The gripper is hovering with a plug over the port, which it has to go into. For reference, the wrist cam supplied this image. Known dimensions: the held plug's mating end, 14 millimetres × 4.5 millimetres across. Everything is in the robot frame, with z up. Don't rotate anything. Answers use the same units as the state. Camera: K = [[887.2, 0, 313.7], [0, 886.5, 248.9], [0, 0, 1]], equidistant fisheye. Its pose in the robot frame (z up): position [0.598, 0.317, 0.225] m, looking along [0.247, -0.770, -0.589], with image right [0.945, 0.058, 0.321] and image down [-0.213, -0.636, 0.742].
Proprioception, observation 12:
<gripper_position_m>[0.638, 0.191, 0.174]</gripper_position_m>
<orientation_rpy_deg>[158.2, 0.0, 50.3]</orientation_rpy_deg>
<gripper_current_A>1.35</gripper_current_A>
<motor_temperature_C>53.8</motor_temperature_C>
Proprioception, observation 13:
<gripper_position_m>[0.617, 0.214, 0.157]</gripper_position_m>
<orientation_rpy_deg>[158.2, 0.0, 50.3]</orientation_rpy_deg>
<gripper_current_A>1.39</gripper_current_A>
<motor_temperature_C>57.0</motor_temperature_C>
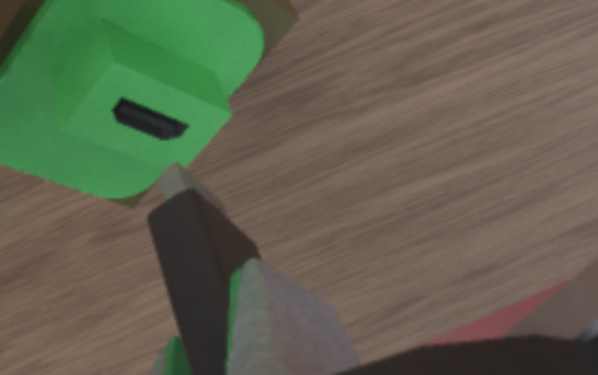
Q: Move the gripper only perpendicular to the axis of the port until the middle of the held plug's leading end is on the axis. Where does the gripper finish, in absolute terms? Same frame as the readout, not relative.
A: [0.614, 0.217, 0.157]
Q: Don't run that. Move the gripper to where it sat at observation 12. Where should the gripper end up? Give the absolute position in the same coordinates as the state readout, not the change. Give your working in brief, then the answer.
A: Now at [0.617, 0.214, 0.157]
Move by [0.021, -0.023, 0.017]
x: 0.617 + 0.021 = 0.638
y: 0.214 - 0.023 = 0.191
z: 0.157 + 0.017 = 0.174
So: [0.638, 0.191, 0.174]
